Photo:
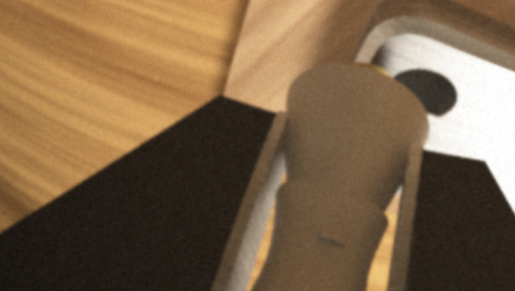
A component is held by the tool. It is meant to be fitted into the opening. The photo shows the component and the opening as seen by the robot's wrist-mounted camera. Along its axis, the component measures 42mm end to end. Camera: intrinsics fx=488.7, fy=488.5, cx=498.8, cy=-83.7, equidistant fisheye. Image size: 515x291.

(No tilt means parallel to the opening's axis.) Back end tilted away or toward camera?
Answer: toward

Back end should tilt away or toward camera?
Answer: away

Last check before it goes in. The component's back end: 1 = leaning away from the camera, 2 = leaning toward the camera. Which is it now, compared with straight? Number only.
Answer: 2

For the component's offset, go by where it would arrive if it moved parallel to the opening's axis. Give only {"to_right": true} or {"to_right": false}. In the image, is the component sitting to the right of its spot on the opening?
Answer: {"to_right": false}

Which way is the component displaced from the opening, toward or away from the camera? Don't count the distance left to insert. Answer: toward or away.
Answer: toward

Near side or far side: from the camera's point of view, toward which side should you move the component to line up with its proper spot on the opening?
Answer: Far side
